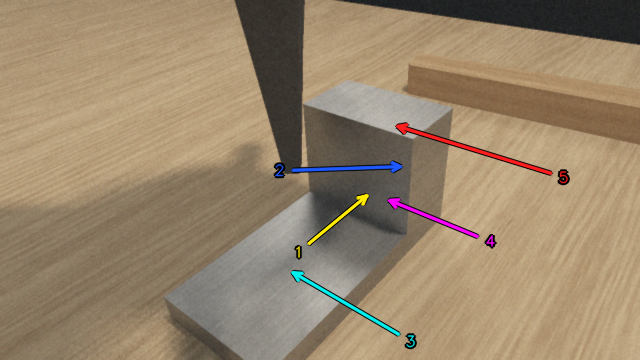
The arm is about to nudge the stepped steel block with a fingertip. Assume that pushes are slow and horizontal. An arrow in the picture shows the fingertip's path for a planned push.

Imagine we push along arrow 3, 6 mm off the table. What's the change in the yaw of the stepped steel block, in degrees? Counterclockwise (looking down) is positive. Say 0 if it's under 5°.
-28
